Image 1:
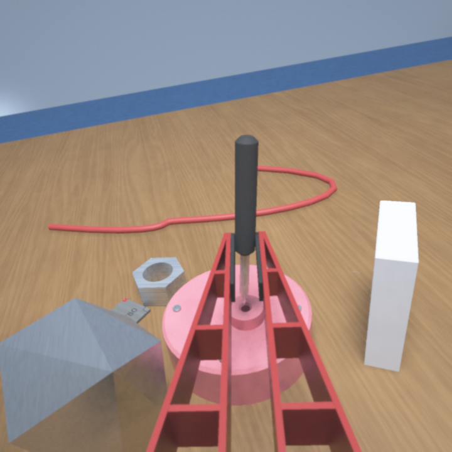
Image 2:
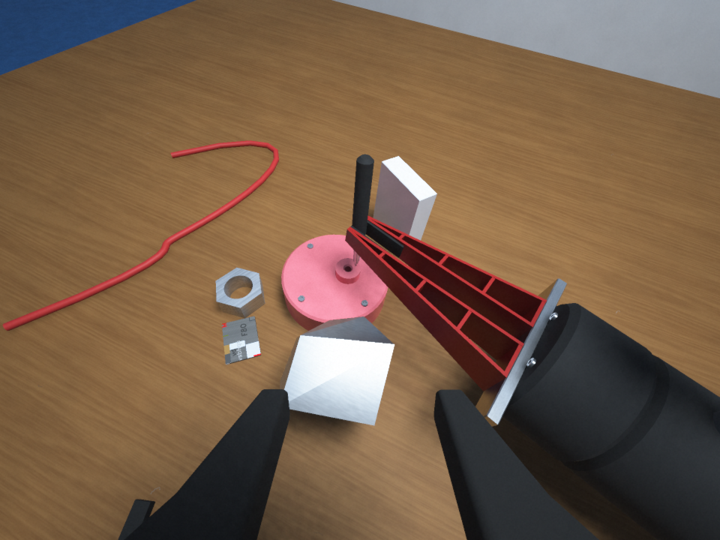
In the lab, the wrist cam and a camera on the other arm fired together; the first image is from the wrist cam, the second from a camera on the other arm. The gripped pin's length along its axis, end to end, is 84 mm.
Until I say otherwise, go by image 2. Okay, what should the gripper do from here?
Swing the gripped pin's back end 8° toward the viewer, pivoting on its bottom. Shift the gripped pin 5.4 mm to the left and 4.0 mm away from the viewer. Then push it straight in.
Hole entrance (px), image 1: (245,307)
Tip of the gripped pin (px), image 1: (243,303)
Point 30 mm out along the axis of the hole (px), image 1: (239,262)
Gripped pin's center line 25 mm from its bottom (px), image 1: (244,261)
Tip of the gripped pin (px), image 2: (355,266)
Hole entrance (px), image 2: (348,268)
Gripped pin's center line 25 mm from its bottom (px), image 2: (358,240)
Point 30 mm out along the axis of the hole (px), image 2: (350,242)
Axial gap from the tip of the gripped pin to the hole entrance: 8.8 mm
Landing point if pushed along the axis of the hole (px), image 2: (354,273)
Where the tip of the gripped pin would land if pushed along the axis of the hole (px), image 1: (245,316)
